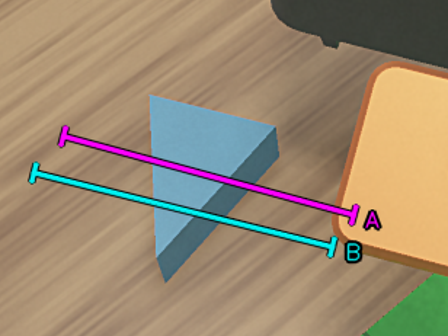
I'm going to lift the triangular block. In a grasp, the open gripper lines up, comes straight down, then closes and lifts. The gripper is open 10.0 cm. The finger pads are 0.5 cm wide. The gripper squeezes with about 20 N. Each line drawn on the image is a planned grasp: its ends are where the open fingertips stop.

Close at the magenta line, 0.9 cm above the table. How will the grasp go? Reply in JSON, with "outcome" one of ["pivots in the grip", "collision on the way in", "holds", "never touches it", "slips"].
{"outcome": "holds"}
